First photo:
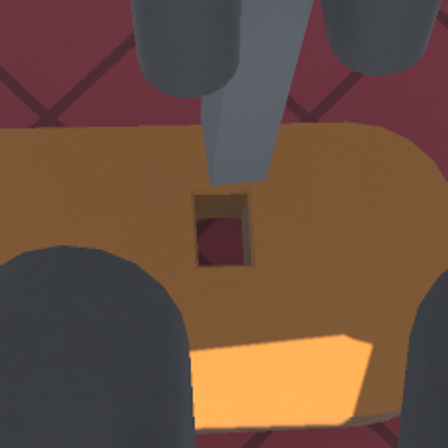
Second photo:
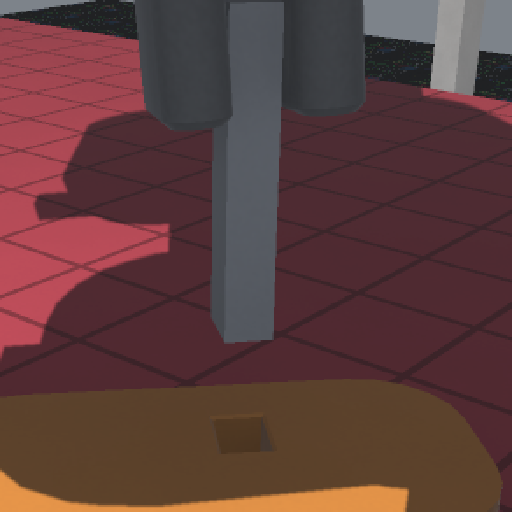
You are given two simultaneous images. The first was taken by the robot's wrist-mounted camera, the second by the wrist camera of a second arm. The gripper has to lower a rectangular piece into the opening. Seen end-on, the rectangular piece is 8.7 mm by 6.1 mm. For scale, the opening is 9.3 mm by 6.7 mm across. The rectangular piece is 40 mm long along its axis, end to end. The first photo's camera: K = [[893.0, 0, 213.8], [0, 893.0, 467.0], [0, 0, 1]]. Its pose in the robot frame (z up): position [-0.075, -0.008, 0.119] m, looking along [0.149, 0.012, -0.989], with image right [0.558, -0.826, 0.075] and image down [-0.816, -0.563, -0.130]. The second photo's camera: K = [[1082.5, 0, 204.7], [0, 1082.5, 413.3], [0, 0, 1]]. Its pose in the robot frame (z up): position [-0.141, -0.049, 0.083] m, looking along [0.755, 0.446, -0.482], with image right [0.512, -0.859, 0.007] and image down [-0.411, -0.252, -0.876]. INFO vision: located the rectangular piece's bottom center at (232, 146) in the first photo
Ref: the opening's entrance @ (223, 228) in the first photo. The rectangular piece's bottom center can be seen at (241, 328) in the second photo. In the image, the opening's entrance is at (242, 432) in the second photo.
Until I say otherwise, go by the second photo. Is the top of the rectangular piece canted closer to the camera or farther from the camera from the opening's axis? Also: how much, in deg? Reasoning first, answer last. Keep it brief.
Bottom at (241, 328)
30 mm back along its center line: (246, 86)
If it were straight, that would be at (247, 88)
The difference has a component of 2.3 px farther from the camera
At about 1.89 px/mm, that's 2.3 / 1.89 = 1.2 mm
Its top leans asin(1.2 / 30) = 2° that way, so its bottom points closer to the camera
Answer: 2 deg farther
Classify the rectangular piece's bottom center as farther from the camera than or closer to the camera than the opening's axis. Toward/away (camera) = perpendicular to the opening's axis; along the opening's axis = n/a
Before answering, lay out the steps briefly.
The second photo: bottom at (241, 328), opening at (242, 432)
The first photo: bottom at (232, 146), opening at (223, 228)
Let g be the gap along the axis, d the offset away from the second photo's camera, and s the offset to the right in the second photo
s ≈ -0.5 mm
In the second photo it looks 13.3 mm out along the axis: 0.87 g + 0.5 d = 13.3
In the first photo it looks 8.8 mm out along the axis: 0.39 g + 0.92 d + 0.1 s = 8.8
Solving: g = 12.9 mm, d = 4.2 mm
Answer: Farther
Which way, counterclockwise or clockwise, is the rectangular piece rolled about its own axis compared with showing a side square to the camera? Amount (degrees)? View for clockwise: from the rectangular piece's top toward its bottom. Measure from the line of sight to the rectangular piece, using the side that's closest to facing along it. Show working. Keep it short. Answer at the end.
Across its bottom, its midline runs from (217, 329) to (264, 326)
Square to the camera, that would run from (217, 327) to (265, 328)
So it's rolled about 13° counterclockwise
Answer: 13 deg counterclockwise
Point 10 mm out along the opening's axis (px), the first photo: (230, 193)
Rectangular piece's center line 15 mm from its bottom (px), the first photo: (247, 63)
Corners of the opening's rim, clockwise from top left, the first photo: (194, 193), (247, 192), (252, 263), (198, 264)
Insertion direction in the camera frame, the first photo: [-0.07, 0.13, 0.99]
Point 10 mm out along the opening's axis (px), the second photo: (244, 363)
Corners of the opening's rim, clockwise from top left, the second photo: (212, 416), (261, 414), (273, 449), (221, 452)
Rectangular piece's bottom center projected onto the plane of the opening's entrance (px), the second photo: (239, 417)
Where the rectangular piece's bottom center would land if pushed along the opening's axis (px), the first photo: (222, 197)
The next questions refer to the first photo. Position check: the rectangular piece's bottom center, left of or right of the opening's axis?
Left
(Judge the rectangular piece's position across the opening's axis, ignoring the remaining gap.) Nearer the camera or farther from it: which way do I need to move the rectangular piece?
Nearer the camera.
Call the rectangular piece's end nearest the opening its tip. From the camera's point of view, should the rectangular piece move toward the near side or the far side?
Toward the near side.
